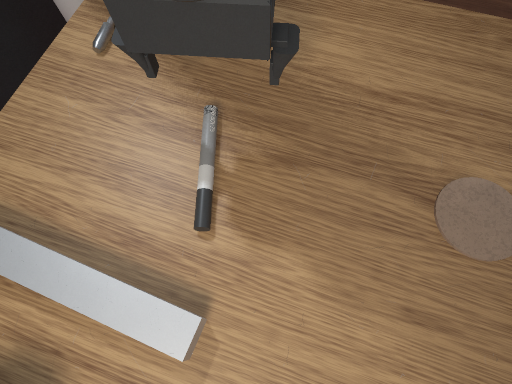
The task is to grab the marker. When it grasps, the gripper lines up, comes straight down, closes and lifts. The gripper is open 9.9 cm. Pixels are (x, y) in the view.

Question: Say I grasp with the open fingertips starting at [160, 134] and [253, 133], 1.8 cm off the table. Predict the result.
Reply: The fingers miss it, and close on air.
